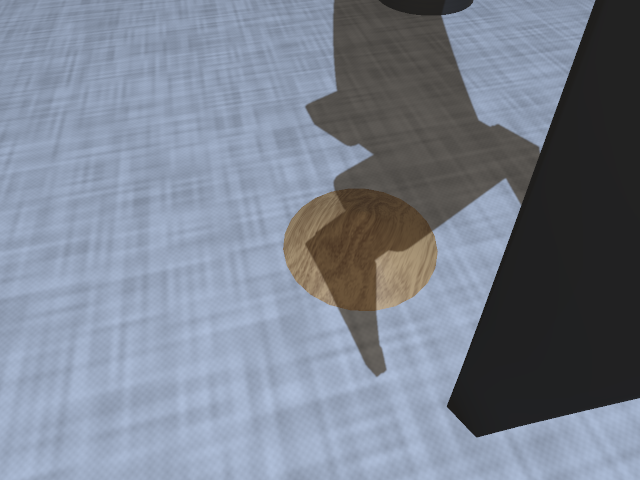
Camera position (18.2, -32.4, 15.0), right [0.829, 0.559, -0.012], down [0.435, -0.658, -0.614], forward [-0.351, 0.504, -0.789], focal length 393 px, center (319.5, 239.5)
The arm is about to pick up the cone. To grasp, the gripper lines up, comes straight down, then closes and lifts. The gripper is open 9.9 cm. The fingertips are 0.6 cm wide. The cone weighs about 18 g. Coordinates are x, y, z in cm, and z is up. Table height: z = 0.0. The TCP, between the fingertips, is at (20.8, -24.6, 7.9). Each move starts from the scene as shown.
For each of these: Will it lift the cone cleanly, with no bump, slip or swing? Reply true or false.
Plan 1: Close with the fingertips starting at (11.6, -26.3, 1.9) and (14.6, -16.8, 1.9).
false
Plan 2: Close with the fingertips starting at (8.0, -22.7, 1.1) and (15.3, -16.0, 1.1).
false
